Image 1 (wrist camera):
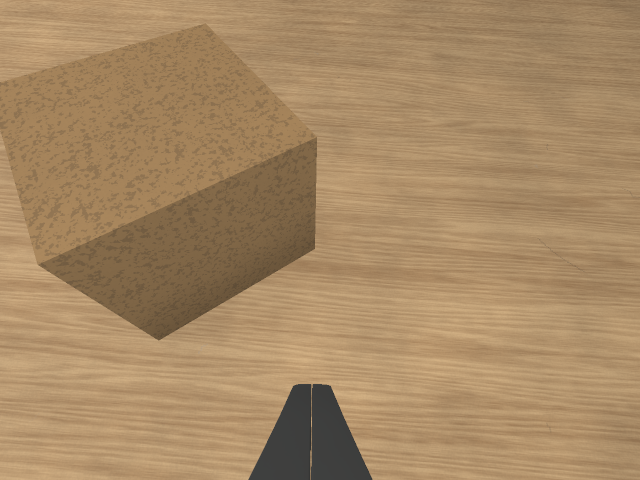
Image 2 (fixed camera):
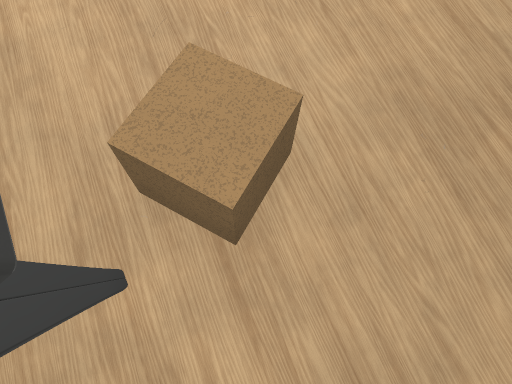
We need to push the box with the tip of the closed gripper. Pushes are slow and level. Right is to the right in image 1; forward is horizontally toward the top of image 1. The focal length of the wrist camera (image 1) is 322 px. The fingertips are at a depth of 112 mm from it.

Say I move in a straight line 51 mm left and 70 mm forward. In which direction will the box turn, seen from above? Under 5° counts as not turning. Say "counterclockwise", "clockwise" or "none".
none

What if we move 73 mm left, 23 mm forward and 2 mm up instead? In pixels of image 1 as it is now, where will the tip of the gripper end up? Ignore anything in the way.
(117, 322)
